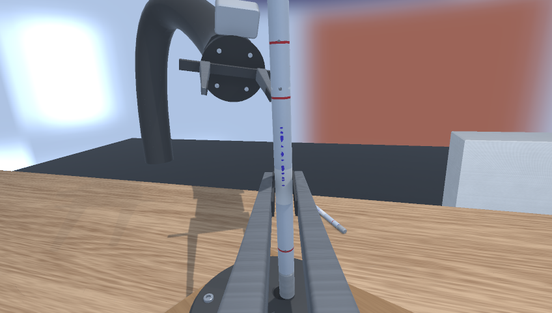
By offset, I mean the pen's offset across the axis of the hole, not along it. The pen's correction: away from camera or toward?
Away from the camera.
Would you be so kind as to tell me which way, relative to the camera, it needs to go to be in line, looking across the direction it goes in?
Away from the camera
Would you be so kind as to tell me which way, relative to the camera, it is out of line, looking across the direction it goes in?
Toward the camera
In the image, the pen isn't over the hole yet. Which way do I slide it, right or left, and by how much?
Left, 2.0 mm
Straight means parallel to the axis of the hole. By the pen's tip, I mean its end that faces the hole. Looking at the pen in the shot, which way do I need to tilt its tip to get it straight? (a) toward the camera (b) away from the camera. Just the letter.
a
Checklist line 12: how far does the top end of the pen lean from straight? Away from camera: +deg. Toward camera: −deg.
-4°
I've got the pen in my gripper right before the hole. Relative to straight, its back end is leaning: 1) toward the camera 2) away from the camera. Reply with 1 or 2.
1
